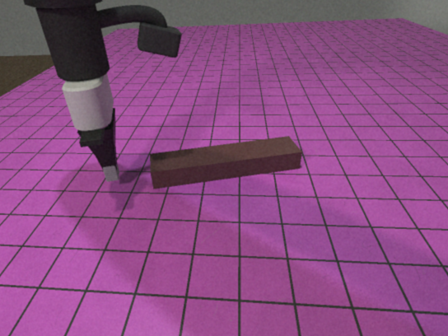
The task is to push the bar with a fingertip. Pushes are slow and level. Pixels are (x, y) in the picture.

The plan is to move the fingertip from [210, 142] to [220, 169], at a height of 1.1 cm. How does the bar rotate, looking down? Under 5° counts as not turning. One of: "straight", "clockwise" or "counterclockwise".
counterclockwise
